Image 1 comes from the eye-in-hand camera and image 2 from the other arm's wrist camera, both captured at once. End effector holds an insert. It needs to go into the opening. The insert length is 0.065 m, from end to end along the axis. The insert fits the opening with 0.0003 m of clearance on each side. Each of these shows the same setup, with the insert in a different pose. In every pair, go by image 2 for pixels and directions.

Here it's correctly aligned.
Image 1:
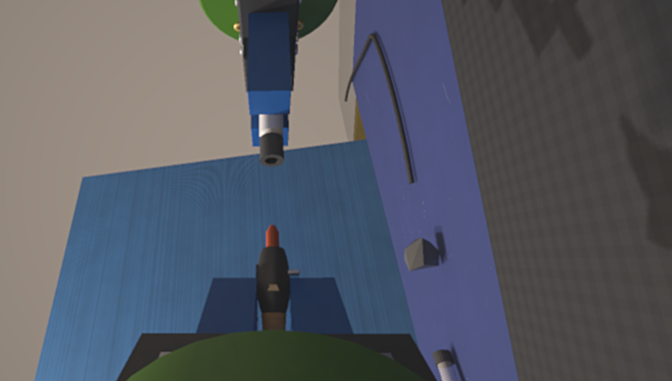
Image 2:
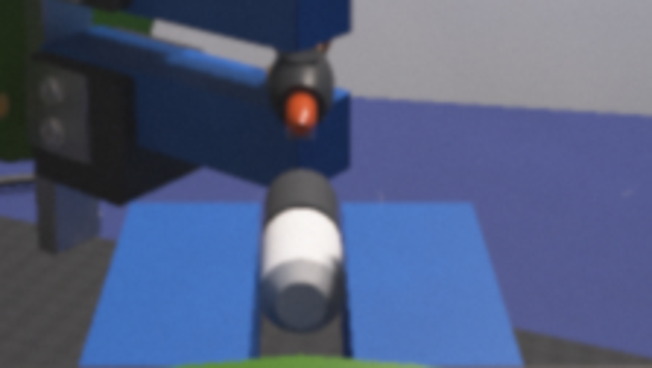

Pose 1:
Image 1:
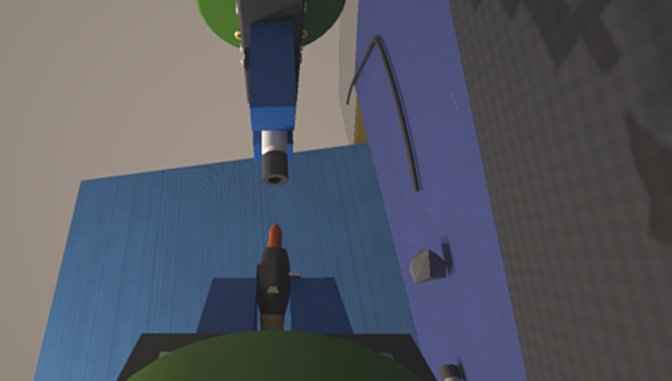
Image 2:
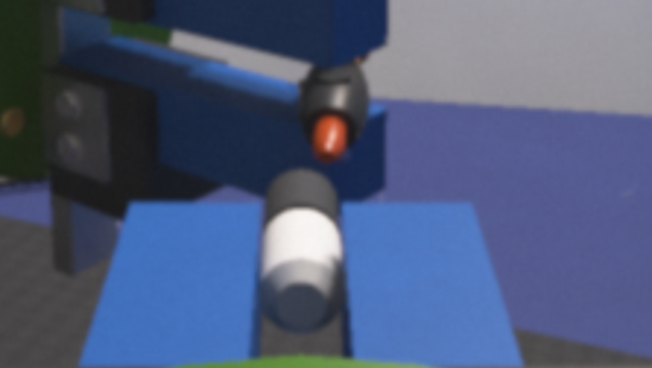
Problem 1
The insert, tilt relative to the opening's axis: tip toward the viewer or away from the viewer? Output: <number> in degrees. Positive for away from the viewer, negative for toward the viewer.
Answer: 3
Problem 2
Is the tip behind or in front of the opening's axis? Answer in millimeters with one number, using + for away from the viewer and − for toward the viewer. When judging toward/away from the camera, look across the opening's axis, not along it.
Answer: 0.2

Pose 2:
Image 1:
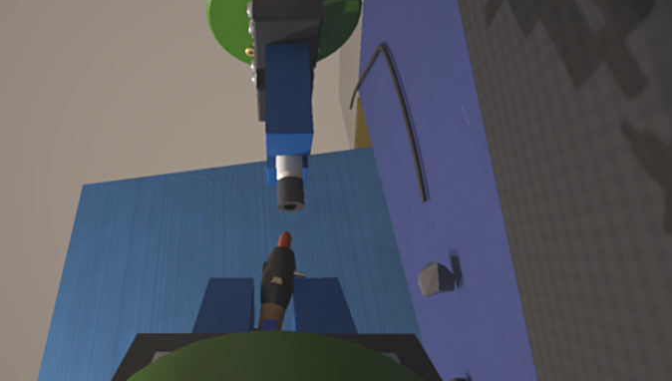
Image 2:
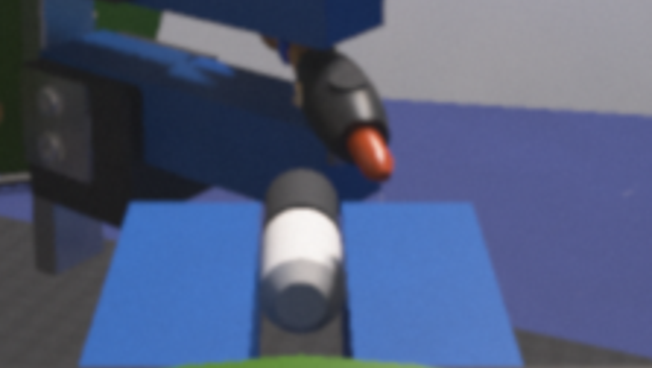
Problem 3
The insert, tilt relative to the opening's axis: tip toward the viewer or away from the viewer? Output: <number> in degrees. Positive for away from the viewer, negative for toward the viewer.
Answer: 12
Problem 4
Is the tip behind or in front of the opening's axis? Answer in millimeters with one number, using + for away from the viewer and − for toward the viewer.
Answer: -0.3

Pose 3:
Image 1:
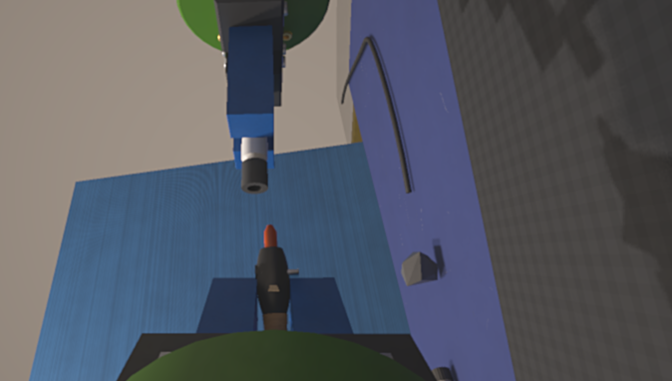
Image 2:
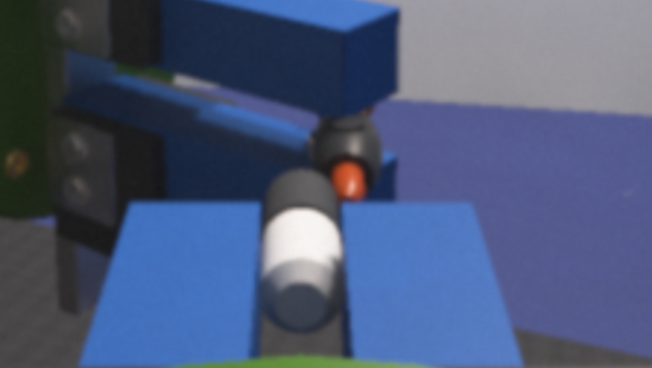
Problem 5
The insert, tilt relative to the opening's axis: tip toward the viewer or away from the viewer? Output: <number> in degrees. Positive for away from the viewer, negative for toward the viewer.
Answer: -2
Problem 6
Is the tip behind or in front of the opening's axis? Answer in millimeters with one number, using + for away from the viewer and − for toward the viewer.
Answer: 5.1

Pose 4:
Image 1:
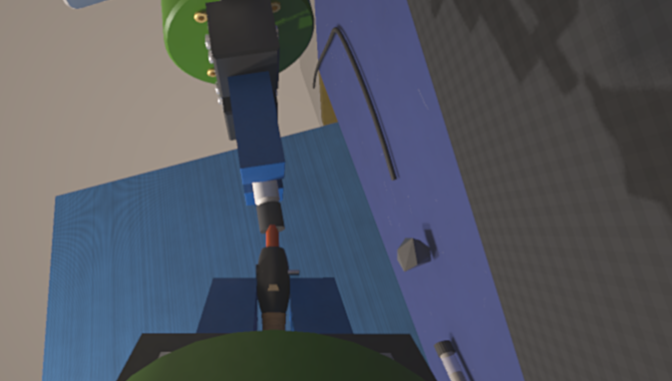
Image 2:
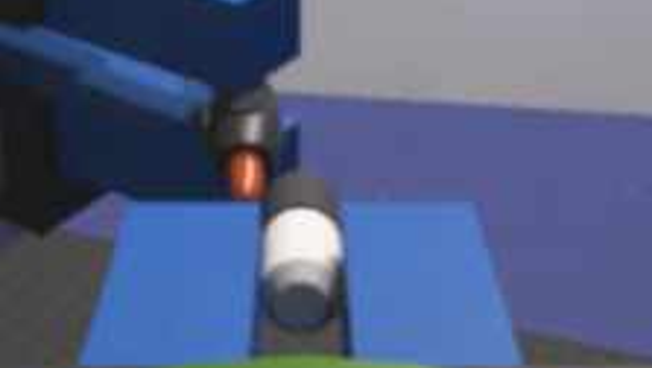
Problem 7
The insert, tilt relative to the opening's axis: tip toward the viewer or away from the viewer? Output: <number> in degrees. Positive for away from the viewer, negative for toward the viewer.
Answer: 8
